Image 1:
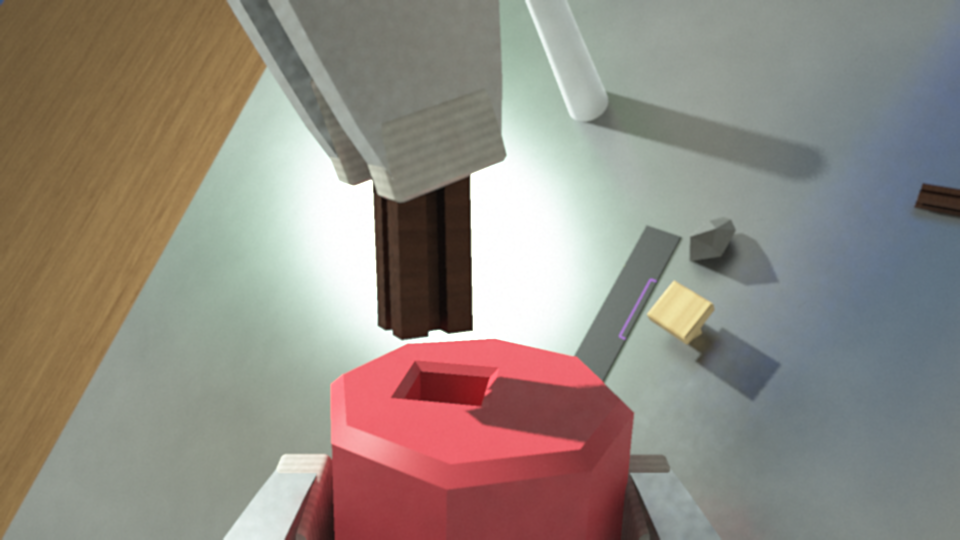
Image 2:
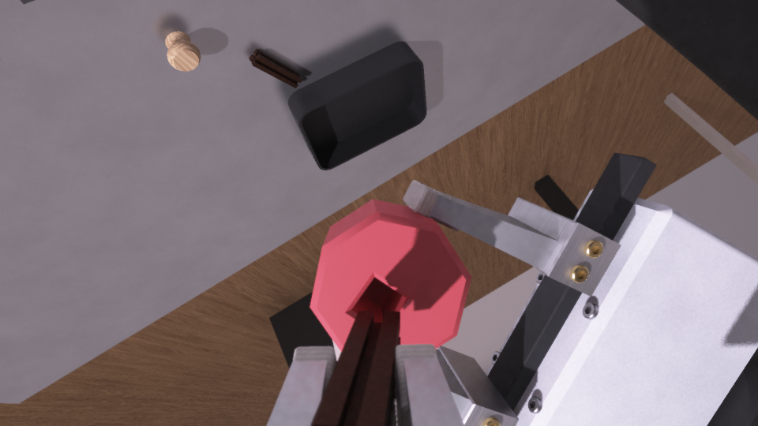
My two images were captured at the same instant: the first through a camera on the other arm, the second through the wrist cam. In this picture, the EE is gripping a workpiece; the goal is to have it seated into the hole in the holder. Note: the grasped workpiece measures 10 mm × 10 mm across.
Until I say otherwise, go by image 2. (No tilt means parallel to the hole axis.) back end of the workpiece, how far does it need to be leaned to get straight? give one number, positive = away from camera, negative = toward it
+2°

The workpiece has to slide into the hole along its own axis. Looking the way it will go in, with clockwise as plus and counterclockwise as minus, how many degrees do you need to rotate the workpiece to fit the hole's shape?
+35°

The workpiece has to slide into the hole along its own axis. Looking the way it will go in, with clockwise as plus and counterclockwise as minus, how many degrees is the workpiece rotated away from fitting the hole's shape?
-35°

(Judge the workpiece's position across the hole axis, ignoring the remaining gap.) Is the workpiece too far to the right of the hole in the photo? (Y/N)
N

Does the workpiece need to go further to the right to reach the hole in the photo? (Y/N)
Y

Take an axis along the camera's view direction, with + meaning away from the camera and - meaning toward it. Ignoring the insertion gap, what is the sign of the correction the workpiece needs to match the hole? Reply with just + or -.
-

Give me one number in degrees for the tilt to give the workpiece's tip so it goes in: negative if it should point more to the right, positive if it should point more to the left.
+7°

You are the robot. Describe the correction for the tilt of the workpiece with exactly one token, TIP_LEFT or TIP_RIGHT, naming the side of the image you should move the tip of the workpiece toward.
TIP_LEFT

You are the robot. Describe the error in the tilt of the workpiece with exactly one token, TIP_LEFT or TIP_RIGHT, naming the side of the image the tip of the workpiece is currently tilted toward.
TIP_RIGHT
